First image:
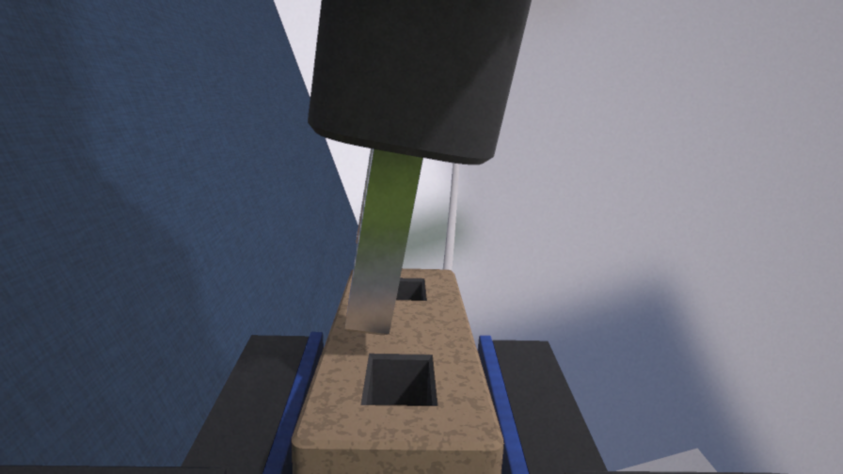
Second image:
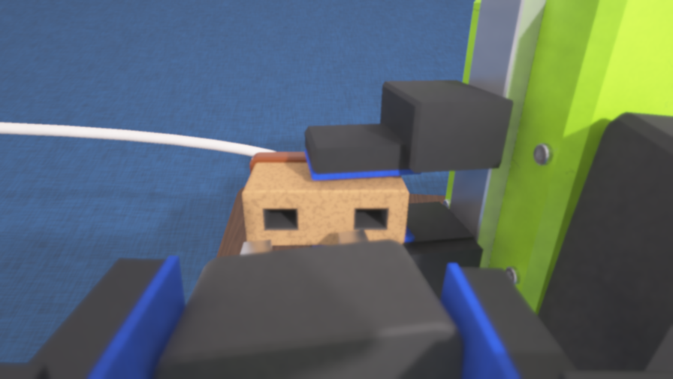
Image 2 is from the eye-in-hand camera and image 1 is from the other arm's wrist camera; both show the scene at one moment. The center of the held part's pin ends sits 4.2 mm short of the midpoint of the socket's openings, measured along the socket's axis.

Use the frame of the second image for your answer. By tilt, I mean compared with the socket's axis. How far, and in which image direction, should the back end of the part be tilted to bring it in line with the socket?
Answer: 4° to the left

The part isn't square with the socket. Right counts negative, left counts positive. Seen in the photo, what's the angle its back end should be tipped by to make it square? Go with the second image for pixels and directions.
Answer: 4°

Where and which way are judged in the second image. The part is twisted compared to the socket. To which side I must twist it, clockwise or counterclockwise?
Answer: Clockwise

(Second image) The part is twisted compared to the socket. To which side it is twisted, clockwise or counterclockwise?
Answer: Counterclockwise

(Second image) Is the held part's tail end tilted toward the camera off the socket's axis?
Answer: Yes

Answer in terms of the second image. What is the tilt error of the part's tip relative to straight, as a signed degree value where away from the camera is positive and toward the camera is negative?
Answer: +9°

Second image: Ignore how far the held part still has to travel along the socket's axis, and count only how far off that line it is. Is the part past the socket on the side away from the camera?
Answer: Yes

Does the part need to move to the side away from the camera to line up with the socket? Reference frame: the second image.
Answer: No

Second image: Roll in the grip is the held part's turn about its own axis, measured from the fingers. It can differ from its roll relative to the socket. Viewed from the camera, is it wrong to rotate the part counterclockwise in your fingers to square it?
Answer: Yes

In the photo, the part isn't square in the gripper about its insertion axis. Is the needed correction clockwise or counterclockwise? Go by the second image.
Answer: Clockwise
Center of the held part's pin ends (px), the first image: (369, 272)
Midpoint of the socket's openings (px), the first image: (401, 323)
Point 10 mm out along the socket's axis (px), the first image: (404, 236)
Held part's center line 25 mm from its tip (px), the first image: (407, 48)
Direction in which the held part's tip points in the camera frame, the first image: [-0.19, 0.93, 0.32]
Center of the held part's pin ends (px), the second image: (305, 242)
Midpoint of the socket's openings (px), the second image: (326, 219)
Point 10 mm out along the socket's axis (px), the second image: (326, 241)
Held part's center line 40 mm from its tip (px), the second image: (314, 361)
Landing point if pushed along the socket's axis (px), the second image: (306, 233)
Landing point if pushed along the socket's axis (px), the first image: (368, 305)

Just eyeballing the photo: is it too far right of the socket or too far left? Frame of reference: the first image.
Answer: It's too far left.
